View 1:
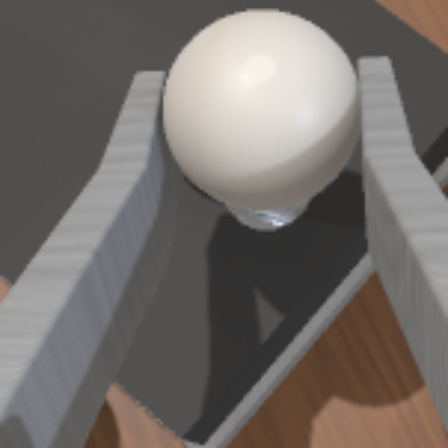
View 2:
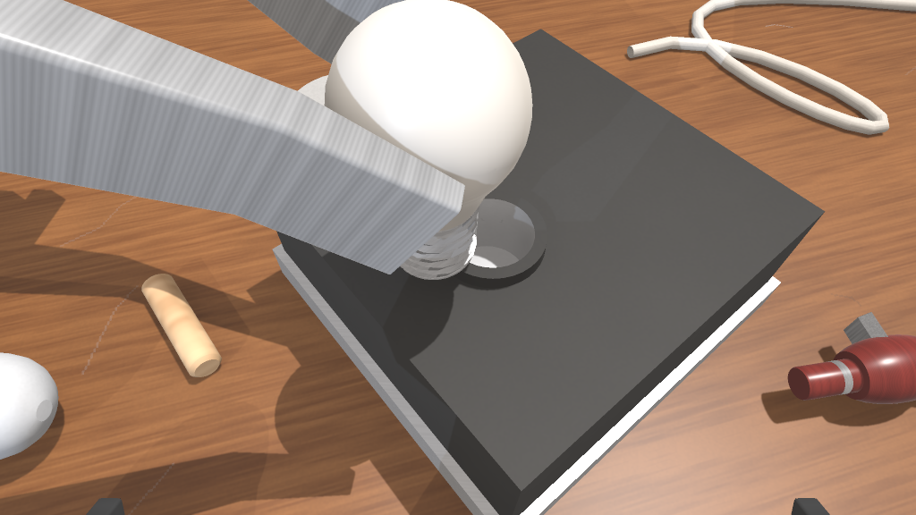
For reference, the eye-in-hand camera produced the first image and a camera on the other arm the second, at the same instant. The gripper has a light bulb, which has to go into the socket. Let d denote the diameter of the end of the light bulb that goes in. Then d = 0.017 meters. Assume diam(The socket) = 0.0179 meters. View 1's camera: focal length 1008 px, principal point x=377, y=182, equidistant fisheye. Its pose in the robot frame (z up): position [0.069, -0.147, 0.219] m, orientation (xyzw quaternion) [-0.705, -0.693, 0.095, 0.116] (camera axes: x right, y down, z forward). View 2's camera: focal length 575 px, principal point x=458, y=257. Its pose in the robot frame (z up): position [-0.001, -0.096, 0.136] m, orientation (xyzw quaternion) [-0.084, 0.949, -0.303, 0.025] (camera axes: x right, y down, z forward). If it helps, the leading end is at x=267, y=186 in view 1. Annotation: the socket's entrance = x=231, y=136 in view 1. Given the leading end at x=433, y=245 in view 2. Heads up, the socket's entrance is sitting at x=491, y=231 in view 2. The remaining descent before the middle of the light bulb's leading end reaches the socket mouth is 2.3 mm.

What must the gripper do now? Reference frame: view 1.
Swing the light bulb's tail end 4° left, pivoting on its leading end. Shift the light bulb 3.6 mm left and 12.2 mm farther from the camera. Then slide it straight in.
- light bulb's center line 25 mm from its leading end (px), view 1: x=263, y=136
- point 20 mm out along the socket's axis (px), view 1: x=217, y=96
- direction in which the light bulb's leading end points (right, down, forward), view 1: [-0.08, 0.32, 0.94]
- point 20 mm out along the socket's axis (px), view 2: x=496, y=162
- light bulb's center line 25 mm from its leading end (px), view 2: x=430, y=159
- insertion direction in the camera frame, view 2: [0.00, 0.58, 0.82]
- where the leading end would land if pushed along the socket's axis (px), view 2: x=433, y=251
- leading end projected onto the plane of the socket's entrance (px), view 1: x=268, y=190

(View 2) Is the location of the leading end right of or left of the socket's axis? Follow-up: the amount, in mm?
11.5 mm left

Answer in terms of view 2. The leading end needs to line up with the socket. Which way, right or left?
right
